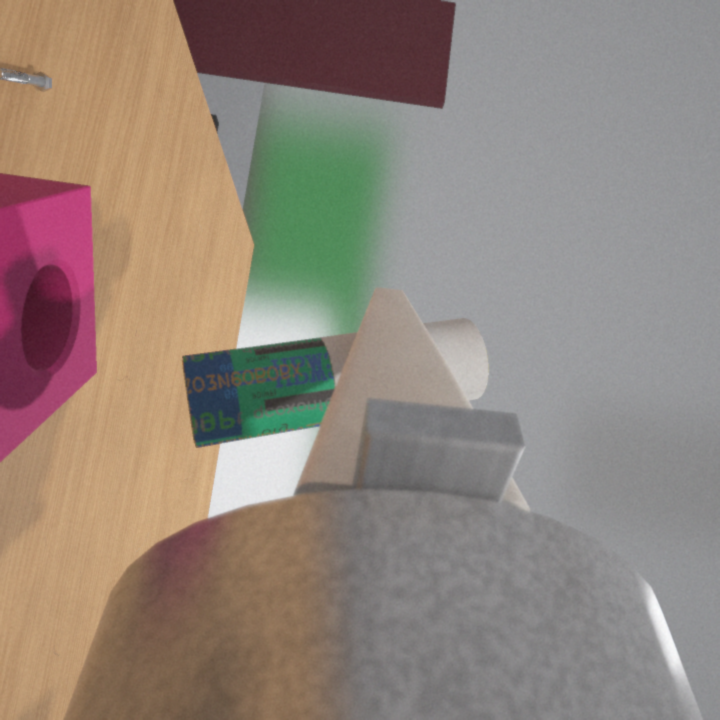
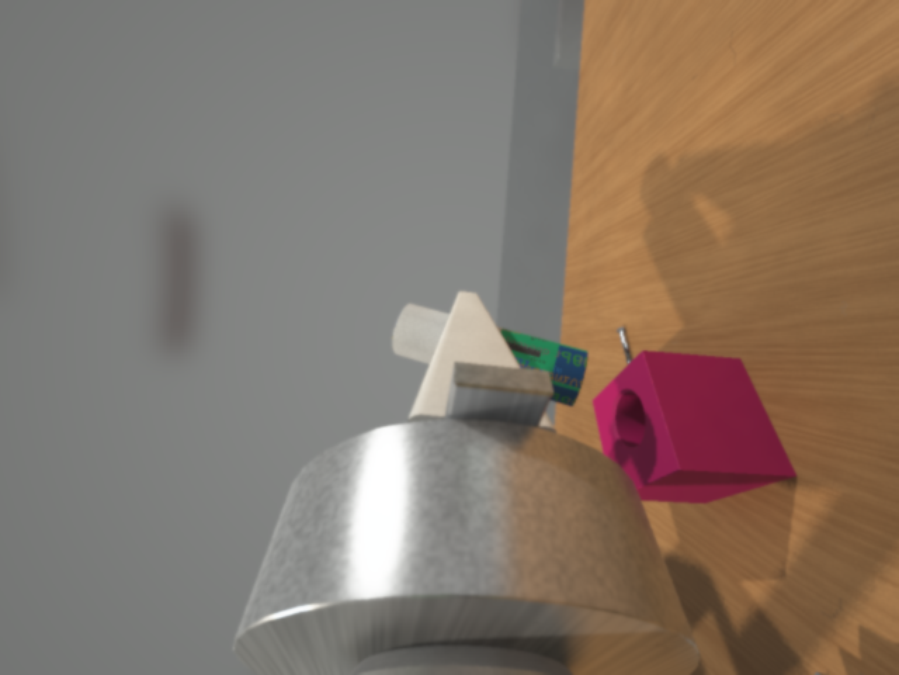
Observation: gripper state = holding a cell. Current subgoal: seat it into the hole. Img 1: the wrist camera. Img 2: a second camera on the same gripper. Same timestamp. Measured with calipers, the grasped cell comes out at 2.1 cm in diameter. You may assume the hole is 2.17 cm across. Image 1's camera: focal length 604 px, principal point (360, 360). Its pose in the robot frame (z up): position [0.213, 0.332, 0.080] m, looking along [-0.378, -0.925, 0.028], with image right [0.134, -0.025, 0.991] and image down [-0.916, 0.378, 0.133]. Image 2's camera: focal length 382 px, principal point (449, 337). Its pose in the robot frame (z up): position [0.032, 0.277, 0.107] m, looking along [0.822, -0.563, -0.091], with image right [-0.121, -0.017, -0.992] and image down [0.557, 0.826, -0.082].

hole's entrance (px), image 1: (53, 318)
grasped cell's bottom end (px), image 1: (187, 402)
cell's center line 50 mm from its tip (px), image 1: (396, 369)
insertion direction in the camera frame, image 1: [-0.99, -0.13, -0.03]
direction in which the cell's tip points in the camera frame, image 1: [-0.95, 0.14, -0.27]
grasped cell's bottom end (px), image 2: (580, 378)
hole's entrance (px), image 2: (627, 419)
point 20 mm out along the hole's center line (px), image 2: (578, 415)
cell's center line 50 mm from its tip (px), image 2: (450, 342)
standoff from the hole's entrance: 25.9 mm
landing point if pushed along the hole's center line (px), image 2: (647, 384)
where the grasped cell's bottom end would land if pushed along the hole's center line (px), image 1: (72, 386)
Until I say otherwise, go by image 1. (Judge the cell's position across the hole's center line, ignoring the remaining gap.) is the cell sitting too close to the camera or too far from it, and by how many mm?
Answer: too far from the camera, 13.4 mm
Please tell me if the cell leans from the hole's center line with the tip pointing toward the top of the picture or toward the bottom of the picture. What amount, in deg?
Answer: down, 16°
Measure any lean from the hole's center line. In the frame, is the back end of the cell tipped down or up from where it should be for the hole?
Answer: up
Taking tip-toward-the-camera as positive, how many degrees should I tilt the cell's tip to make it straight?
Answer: -14 degrees
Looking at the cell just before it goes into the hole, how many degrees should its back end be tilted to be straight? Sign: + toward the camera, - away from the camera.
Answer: +14°
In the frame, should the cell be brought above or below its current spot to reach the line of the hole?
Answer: Above
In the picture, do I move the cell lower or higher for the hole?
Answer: Move it higher in the picture.
